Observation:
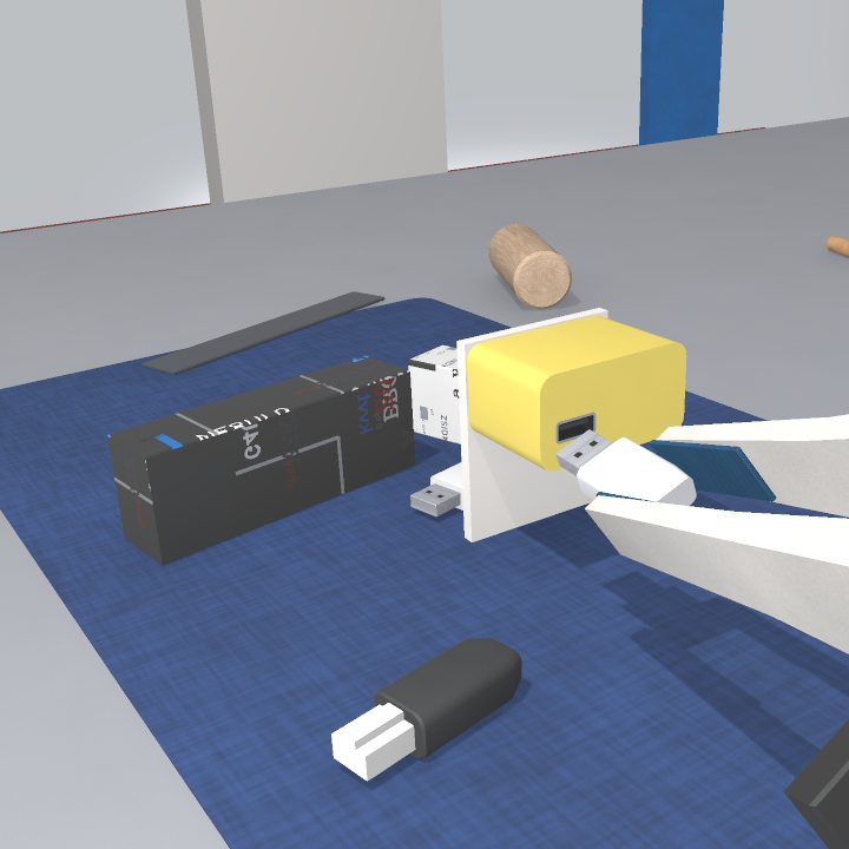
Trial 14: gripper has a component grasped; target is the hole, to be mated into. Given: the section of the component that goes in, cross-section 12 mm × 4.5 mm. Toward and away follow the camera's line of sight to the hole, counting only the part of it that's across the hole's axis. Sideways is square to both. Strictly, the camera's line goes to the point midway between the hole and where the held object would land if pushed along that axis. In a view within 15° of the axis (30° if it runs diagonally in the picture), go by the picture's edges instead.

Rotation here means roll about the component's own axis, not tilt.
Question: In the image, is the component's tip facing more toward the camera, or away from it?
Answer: Away

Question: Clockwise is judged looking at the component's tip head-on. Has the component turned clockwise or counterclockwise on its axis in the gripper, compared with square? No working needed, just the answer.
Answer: Counterclockwise
